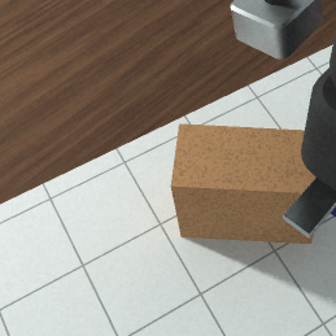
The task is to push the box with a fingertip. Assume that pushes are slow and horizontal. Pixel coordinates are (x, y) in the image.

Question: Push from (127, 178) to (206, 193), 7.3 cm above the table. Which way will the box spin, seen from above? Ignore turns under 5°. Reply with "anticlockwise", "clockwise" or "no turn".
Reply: anticlockwise

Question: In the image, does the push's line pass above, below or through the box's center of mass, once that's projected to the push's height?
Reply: Below it

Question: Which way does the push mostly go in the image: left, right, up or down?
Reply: right
